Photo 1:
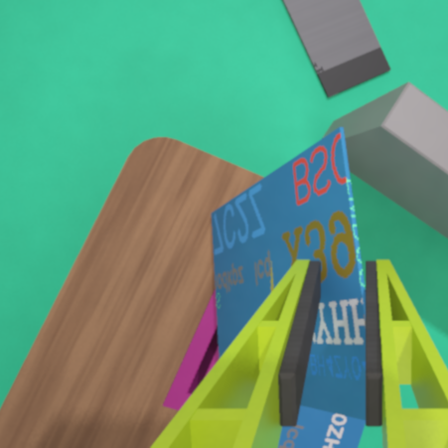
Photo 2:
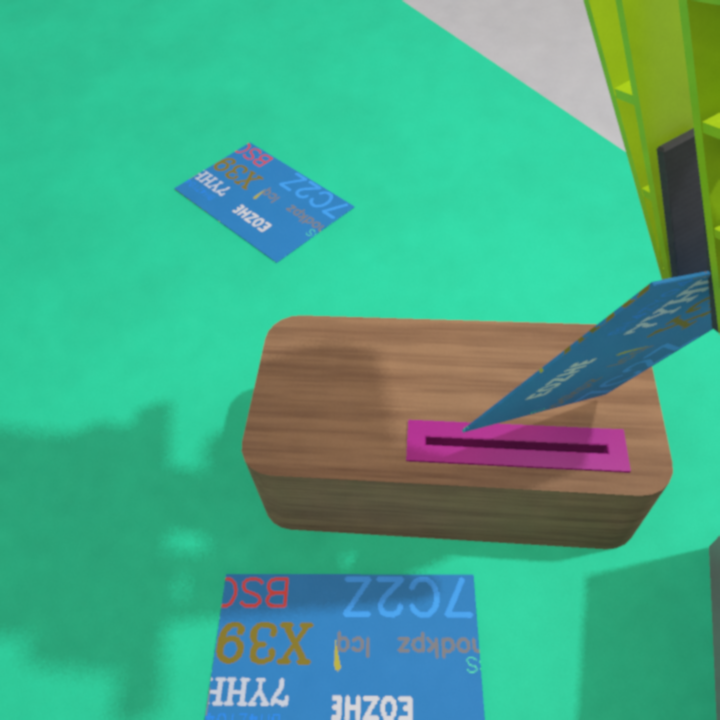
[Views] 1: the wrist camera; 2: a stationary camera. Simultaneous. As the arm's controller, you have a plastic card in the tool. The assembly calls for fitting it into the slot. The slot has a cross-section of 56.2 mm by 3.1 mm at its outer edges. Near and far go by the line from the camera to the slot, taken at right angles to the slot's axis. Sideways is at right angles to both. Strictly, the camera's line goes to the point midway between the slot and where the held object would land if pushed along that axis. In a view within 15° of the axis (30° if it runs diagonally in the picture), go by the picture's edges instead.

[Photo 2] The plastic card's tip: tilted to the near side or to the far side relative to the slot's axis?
far side
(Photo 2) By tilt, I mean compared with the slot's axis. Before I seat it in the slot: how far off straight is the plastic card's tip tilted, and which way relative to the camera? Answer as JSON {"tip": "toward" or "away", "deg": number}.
{"tip": "away", "deg": 4}
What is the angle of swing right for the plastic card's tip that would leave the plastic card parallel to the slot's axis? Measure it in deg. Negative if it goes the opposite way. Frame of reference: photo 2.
+22
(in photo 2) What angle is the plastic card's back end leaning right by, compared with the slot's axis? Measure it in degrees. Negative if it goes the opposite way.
+22
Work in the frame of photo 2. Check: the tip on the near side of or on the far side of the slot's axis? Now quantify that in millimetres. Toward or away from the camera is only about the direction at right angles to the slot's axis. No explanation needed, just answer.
far side, 8.0 mm
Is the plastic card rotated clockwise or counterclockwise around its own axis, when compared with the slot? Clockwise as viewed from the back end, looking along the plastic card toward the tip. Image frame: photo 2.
counterclockwise
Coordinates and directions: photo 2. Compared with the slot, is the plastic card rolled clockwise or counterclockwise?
counterclockwise
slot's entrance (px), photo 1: [228, 312]
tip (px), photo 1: [216, 295]
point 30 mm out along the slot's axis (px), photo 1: [230, 339]
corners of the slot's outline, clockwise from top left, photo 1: [258, 233], [266, 237], [196, 396], [187, 393]
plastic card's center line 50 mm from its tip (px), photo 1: [280, 281]
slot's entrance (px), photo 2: [515, 444]
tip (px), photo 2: [537, 411]
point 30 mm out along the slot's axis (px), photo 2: [528, 390]
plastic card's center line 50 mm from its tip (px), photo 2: [640, 342]
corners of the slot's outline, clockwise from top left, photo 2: [425, 435], [607, 444], [608, 453], [425, 444]
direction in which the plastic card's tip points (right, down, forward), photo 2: [-0.27, 0.41, 0.87]
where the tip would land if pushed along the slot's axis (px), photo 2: [532, 426]
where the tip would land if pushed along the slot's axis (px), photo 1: [216, 289]
